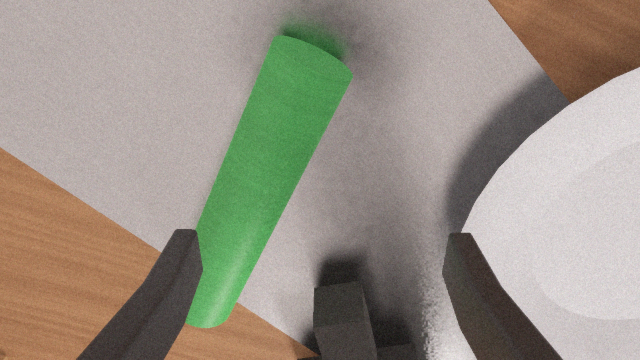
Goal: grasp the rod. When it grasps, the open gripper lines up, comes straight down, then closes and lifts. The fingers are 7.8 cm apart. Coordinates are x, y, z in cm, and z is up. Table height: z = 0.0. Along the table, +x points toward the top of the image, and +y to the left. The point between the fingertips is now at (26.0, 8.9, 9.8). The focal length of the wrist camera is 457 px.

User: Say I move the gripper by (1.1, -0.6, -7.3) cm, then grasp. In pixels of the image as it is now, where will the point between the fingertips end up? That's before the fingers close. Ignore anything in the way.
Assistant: (337, 128)

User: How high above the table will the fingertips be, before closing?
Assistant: 2.5 cm

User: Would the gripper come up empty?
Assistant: Yes

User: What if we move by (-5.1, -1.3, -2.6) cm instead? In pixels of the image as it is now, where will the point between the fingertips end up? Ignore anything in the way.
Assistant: (353, 306)

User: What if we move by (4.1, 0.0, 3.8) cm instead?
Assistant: (321, 216)
